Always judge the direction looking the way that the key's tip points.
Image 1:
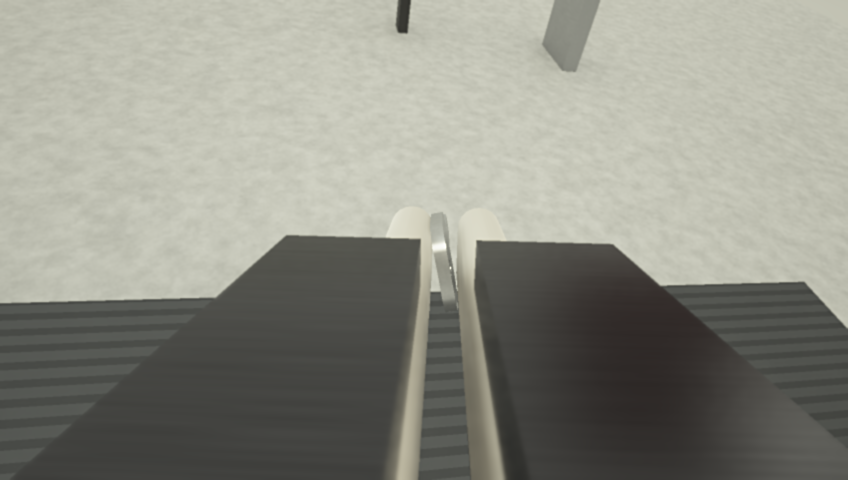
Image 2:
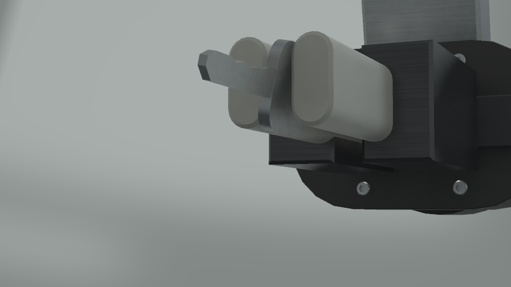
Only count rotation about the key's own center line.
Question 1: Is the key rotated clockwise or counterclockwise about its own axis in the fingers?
Counterclockwise
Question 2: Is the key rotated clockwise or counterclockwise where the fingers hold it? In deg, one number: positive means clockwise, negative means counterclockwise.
-12
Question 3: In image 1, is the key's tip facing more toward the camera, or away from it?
Away
